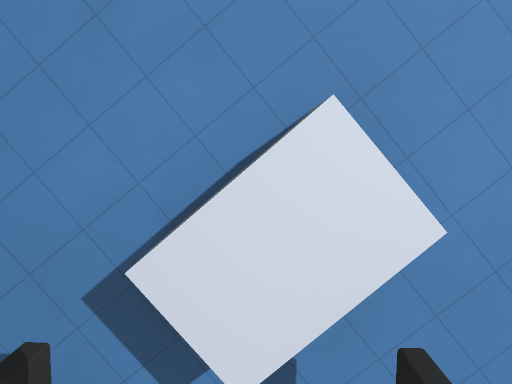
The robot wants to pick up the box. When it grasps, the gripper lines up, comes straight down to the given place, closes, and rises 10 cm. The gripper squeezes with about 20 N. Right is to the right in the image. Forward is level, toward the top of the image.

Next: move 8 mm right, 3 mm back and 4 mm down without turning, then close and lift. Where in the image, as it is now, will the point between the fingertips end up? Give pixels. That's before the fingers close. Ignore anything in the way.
[250, 378]

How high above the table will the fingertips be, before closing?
40 mm

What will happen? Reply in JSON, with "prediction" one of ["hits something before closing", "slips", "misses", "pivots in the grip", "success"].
{"prediction": "misses"}
